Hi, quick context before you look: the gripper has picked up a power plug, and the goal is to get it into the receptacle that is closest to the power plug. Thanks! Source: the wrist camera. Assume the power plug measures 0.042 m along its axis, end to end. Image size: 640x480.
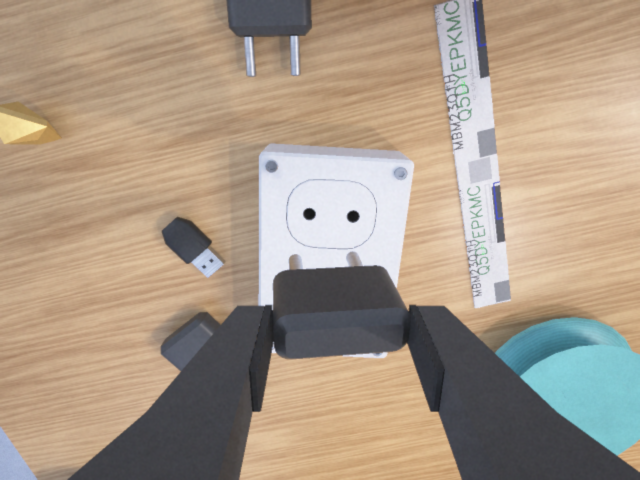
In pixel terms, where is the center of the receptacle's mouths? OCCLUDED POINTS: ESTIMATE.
(331, 215)
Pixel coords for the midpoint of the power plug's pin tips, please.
(323, 257)
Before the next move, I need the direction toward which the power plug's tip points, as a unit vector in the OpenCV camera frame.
[-0.11, -0.43, 0.89]
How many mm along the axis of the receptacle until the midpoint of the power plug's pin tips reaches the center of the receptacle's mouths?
44 mm
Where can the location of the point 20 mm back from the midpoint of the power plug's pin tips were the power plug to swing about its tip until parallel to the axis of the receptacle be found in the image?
(324, 286)
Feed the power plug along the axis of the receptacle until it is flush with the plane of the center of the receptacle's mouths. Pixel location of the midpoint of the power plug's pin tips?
(322, 217)
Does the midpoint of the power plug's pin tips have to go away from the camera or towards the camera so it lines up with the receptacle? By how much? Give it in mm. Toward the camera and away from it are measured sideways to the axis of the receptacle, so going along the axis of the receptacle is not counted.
1 mm towards
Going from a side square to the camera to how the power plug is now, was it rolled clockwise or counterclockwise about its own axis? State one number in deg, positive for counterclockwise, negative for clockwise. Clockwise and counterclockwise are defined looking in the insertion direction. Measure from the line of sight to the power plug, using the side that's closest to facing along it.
-13
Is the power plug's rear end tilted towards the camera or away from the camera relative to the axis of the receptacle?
away
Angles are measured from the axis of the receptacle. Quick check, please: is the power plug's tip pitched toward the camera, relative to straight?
Yes
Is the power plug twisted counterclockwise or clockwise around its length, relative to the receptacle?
counterclockwise
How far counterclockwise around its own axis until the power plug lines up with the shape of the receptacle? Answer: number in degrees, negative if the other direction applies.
-3
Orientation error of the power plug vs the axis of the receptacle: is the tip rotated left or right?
left
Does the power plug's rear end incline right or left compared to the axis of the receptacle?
right
